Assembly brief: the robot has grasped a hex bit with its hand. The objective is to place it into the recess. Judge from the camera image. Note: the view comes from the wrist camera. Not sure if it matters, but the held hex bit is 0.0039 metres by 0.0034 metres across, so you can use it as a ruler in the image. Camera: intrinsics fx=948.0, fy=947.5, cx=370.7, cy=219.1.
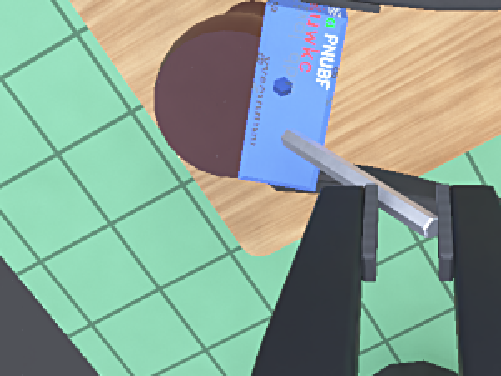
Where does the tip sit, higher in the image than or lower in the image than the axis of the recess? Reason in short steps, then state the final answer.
Tip at (288, 137), recess at (282, 86)
Gap along the axis ≈ 11.1 mm
Pushed straight in, it lands at (289, 121)
Its miss has a component of 34.6 px toward the bottom of the picture
Scale that way ≈ 4.9 px/mm
Offset = 34.6 / 4.9 = 7.1 mm
Final answer: lower
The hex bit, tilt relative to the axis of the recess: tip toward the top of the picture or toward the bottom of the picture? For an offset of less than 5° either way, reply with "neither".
up
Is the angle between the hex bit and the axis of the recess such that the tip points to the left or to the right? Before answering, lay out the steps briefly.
Tip at (288, 137)
30 mm back along its center line: (383, 197)
If it were straight, that would be at (283, 190)
The difference has a component of 100.3 px to the right
At about 6.11 px/mm, that's 100.3 / 6.11 = 16.4 mm
Its rear end leans asin(16.4 / 30) = 33° that way, so its tip points to the left
Final answer: left
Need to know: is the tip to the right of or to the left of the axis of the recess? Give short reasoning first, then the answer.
Tip at (288, 137), recess at (282, 86)
Gap along the axis ≈ 11.1 mm
Pushed straight in, it lands at (289, 121)
Its miss has a component of 6.2 px to the right
Scale that way ≈ 5.04 px/mm
Offset = 6.2 / 5.04 = 1.2 mm
Final answer: right
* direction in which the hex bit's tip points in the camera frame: [-0.59, -0.40, 0.70]
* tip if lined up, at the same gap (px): (280, 100)
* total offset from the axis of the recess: 7.2 mm
